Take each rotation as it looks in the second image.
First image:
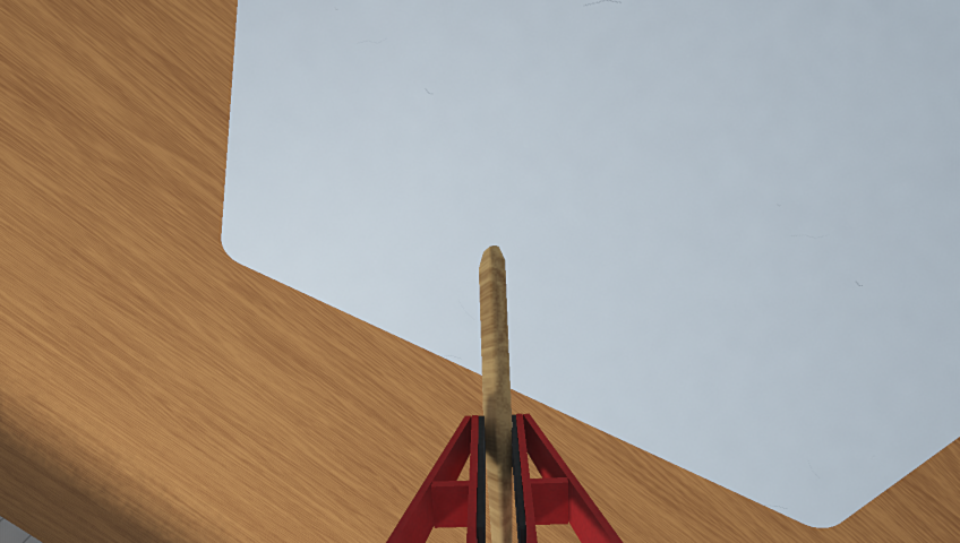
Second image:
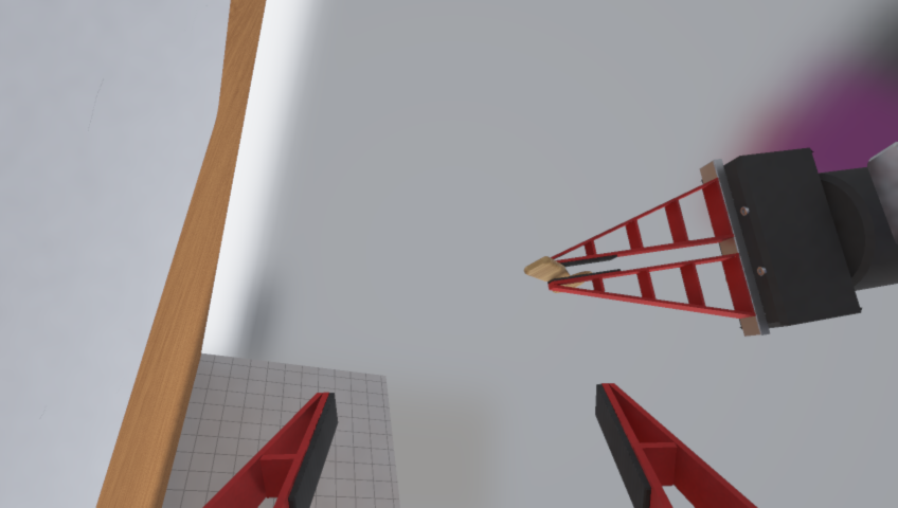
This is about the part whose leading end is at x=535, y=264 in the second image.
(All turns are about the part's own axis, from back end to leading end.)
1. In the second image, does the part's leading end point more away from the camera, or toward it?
Toward

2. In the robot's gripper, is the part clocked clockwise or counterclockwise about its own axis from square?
Counterclockwise

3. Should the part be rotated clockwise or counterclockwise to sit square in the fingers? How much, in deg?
16° clockwise
